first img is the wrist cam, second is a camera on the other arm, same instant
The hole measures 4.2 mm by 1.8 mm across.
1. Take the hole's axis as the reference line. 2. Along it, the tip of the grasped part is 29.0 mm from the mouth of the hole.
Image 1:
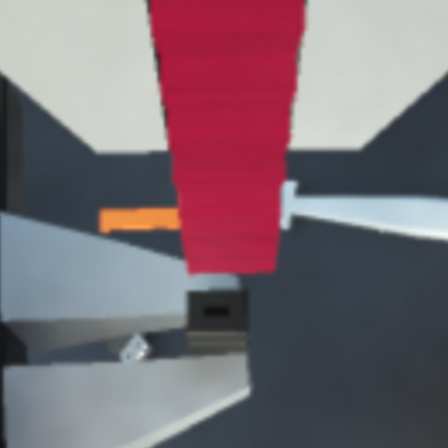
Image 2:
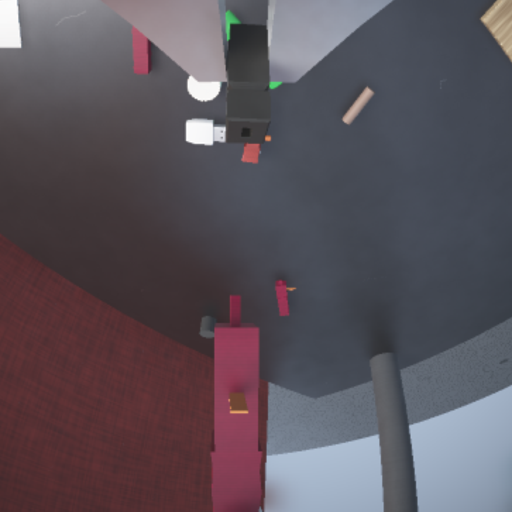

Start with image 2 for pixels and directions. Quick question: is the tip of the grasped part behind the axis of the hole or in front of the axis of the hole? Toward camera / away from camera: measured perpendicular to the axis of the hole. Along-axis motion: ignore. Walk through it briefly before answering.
Image 2: tip at (235, 295), hole at (246, 133)
Image 1: tip at (230, 261), hole at (216, 311)
Let g be the gap along the axis, d the offset away from image 2's camera, and s the offset to the right in image 2
s ≈ -1.8 mm
In image 2 it looks 27.1 mm out along the axis: 0.9 g + 0.43 d + 0.01 s = 27.1
In image 1 it looks 2.2 mm across the axis (right is positive): 1.0 d - 0.01 s = 2.2
Solving: g = 29.1 mm, d = 2.2 mm
So: behind
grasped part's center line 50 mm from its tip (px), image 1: (227, 55)
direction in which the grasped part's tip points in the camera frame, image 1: [-0.01, 0.21, 0.98]
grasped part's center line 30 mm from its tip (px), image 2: (235, 458)
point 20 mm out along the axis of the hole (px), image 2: (246, 241)
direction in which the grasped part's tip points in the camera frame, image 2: [0.00, -0.94, 0.33]
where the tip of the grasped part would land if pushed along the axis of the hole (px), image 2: (237, 138)
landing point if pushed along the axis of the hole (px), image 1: (231, 320)
